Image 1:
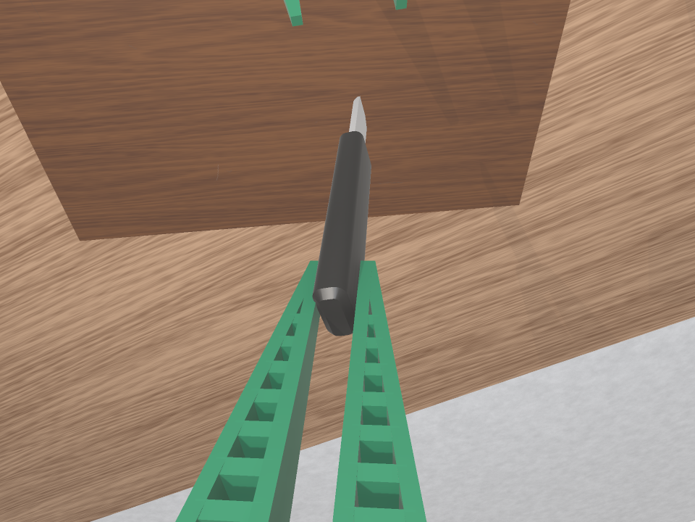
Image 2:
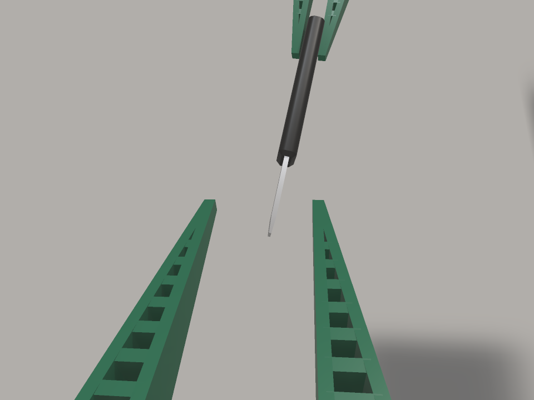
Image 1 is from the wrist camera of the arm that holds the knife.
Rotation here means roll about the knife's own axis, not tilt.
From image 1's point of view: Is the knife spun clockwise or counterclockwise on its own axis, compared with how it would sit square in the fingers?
counterclockwise
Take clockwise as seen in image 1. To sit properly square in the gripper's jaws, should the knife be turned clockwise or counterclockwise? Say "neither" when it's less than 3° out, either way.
clockwise
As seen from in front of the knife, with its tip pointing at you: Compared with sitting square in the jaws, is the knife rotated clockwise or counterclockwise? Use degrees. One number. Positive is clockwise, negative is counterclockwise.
11.9
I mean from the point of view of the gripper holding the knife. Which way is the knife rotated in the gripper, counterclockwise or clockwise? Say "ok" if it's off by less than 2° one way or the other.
counterclockwise
